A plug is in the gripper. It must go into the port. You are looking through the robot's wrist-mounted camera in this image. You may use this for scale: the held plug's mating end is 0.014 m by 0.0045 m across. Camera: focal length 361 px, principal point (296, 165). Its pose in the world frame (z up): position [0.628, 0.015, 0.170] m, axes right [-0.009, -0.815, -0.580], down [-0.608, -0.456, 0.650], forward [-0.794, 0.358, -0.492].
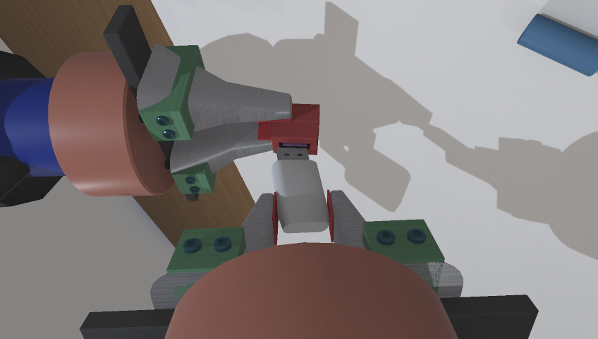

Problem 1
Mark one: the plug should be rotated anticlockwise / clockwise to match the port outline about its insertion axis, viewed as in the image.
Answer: anticlockwise
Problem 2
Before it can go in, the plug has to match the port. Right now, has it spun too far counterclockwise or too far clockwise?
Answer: clockwise
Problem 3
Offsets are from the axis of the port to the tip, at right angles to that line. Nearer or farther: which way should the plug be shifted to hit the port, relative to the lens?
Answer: Nearer
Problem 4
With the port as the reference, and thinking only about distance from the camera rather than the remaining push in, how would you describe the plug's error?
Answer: Further from the camera than the target
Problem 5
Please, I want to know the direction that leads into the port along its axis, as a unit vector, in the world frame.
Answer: [0.00, 0.51, -0.86]
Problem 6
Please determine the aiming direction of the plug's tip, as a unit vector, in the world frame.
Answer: [0.00, 0.70, -0.71]
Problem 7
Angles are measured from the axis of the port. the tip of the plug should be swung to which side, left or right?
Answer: right
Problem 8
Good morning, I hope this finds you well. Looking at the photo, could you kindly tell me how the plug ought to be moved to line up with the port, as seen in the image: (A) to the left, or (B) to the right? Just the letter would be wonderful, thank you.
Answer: B
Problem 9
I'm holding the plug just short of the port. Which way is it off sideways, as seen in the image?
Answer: Left.
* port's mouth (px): (294, 146)
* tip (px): (291, 150)
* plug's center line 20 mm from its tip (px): (298, 186)
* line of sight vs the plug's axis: 50°
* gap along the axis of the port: 1.8 mm
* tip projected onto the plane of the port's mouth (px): (291, 147)
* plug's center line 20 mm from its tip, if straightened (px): (286, 186)
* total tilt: 14°
